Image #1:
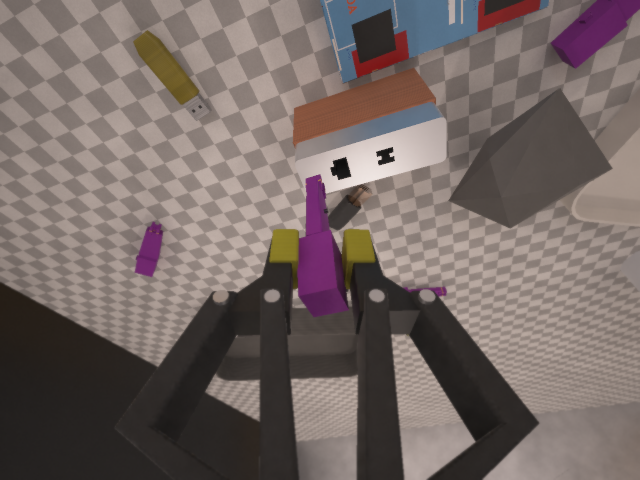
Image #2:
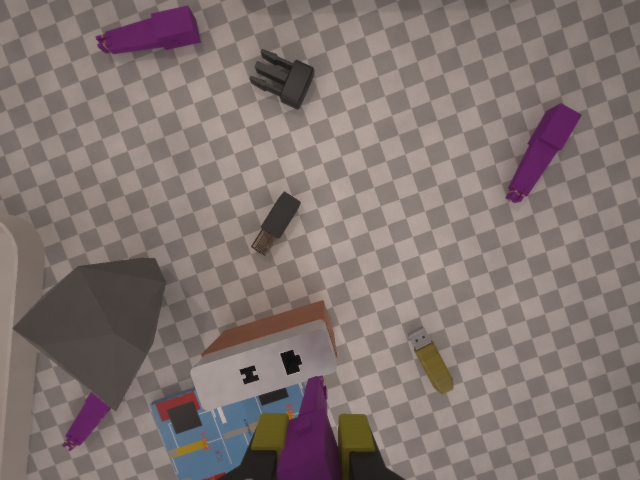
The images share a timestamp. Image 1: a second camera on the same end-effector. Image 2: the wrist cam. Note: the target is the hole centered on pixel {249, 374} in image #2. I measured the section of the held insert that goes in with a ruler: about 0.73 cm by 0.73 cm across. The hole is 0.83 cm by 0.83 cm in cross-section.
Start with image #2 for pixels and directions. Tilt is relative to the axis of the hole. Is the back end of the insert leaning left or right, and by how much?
Left, 2°
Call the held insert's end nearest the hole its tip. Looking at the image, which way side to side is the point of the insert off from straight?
Right
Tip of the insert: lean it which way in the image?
Left
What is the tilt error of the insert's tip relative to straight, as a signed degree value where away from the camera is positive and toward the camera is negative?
+3°
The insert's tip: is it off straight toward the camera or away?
Away, by 3°.
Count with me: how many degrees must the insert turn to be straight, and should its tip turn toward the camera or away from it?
3 degrees, toward the camera.
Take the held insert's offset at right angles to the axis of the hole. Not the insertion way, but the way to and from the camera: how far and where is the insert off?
12 mm too close to the camera
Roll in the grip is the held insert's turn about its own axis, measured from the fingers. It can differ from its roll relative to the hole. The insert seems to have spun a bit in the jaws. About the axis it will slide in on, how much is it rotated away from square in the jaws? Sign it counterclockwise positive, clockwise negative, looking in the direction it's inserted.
19°
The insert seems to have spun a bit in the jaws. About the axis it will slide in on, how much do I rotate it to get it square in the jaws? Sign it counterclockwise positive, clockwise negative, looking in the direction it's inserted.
-19°
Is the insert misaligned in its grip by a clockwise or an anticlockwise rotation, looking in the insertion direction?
Anticlockwise
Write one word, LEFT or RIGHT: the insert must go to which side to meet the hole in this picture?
LEFT
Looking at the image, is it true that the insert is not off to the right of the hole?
No
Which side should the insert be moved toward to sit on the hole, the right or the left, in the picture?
left
